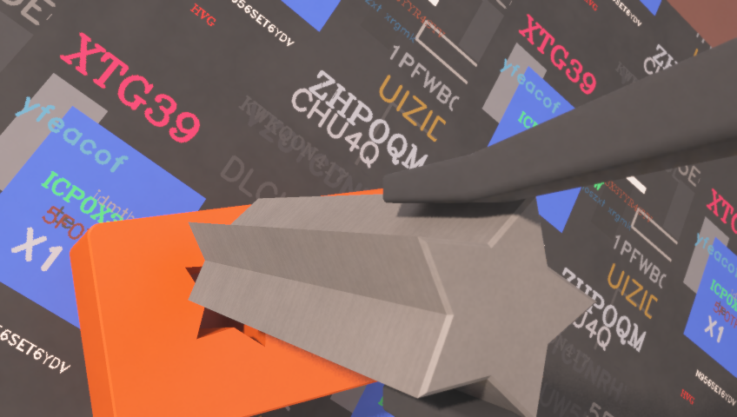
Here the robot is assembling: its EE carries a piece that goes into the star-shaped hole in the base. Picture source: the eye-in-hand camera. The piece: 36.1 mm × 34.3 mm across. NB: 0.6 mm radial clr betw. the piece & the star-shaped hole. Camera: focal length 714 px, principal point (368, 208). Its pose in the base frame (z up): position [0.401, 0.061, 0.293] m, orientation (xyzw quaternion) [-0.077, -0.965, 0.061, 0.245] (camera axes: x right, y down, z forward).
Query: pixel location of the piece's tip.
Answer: (238, 258)
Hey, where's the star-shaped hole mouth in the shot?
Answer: (238, 294)
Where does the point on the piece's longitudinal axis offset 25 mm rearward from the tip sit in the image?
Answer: (269, 264)
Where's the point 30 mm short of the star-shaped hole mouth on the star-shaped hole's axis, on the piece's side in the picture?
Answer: (268, 289)
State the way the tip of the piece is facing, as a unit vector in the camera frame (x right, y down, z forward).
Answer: [-0.48, 0.00, 0.88]
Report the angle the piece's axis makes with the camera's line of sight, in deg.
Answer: 19
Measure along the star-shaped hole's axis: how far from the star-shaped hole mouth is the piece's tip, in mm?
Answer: 29.6 mm
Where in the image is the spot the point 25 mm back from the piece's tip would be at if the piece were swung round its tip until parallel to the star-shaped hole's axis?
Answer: (267, 250)
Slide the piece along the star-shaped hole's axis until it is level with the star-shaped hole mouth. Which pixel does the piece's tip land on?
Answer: (211, 267)
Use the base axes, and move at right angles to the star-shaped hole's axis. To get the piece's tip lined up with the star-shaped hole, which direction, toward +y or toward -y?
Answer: +y
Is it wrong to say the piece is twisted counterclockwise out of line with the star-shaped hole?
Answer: Yes
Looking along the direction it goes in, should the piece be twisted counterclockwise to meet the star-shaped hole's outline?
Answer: Yes.
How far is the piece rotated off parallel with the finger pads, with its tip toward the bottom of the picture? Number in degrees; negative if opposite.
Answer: 0
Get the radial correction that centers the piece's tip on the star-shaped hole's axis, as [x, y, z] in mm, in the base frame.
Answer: [-7.5, 10.5, 0.0]
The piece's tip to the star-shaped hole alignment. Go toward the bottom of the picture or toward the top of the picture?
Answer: down
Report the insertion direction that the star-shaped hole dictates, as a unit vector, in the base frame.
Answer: [0.00, 0.00, -1.00]
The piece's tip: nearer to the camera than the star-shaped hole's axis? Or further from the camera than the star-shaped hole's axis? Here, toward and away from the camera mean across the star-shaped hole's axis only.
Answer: nearer
